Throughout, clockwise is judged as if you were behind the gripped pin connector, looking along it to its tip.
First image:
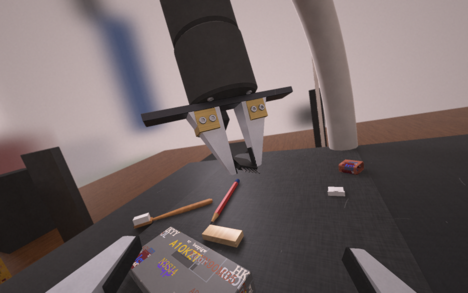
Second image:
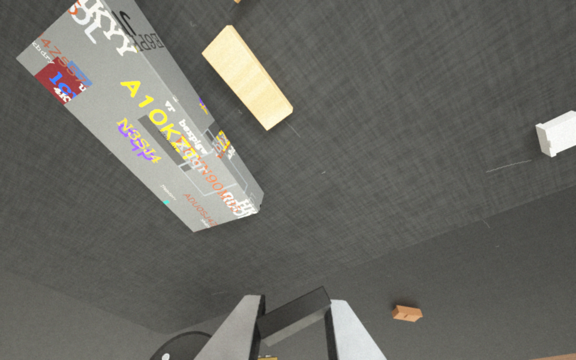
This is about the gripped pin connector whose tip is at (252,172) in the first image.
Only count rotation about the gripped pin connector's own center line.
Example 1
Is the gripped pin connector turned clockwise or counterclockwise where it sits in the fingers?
counterclockwise
